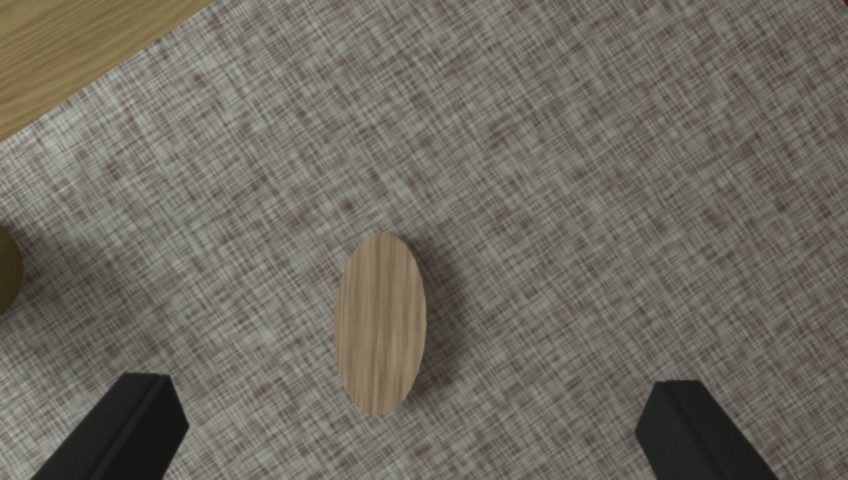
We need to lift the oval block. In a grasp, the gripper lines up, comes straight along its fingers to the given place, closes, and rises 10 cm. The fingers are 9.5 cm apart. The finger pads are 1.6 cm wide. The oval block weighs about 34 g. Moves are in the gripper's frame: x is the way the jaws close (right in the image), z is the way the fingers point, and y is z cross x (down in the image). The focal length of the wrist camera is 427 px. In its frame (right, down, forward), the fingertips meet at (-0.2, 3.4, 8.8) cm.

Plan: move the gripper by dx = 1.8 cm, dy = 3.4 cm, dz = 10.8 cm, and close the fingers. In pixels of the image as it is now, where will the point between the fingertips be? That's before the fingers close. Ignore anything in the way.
(455, 259)

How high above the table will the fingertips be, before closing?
1.6 cm

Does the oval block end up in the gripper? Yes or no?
No

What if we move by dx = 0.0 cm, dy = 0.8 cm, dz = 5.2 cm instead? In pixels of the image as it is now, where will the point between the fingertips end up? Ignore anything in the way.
(416, 284)

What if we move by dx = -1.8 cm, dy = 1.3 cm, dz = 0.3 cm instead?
(332, 431)
